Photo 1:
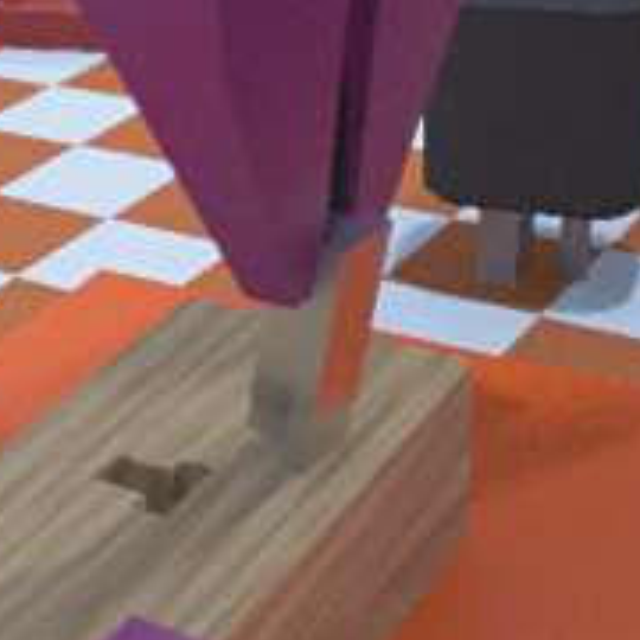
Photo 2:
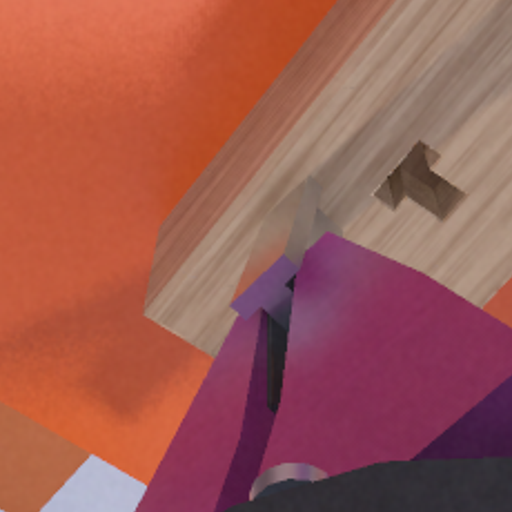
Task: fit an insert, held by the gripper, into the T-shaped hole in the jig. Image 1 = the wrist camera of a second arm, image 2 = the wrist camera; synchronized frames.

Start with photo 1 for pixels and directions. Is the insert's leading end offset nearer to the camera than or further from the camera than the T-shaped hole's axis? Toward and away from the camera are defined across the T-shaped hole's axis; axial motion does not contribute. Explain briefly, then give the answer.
Photo 1: tip at (290, 437), T-shaped hole at (147, 477)
Photo 2: tip at (310, 218), T-shaped hole at (425, 188)
Let g be the gap along the axis, d the offset away from photo 1's camera, and s the offset to the right in photo 1
s ≈ 15.0 mm
In photo 1 it looks 3.3 mm out along the axis: 0.84 g + 0.54 d - 0.03 s = 3.3
In photo 2 it looks -0.2 mm out along the axis: 0.48 g + 0.81 d - 0.33 s = -0.2
Solving: g = 1.1 mm, d = 5.2 mm
=> further
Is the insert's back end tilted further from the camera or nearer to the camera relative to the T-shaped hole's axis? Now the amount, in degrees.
nearer, 8 degrees
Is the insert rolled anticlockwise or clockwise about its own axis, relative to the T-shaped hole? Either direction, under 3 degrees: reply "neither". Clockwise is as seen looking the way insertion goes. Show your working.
Across its tip, its midline runs from (256, 419) to (324, 457)
Matched to the T-shaped hole, that would run from (253, 421) to (327, 454)
So it's rolled about 6° clockwise
=> clockwise
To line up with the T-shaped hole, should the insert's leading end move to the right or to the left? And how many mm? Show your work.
Tip at (290, 437), T-shaped hole at (147, 477)
Gap along the axis ≈ 1.1 mm
Pushed straight in, it lands at (290, 446)
Its miss has a component of 143.7 px to the right
Scale that way ≈ 9.57 px/mm
Offset = 143.7 / 9.57 = 15.0 mm
=> left, 15.0 mm
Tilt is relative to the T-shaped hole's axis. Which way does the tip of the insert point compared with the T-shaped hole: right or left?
Left
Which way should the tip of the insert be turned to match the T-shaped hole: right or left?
Right
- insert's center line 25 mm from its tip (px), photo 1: (327, 239)
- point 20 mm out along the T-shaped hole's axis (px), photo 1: (136, 307)
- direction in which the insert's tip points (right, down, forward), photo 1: [-0.04, 0.82, 0.58]
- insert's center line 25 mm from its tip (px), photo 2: (287, 298)
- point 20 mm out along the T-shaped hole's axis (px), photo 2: (449, 270)
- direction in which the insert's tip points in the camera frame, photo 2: [0.15, -0.18, 0.97]
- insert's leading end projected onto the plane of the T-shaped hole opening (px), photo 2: (310, 214)
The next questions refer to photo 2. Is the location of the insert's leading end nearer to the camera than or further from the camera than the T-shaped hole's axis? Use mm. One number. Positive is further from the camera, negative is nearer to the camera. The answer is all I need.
1.0
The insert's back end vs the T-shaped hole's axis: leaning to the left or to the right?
left
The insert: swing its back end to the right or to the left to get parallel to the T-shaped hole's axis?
right
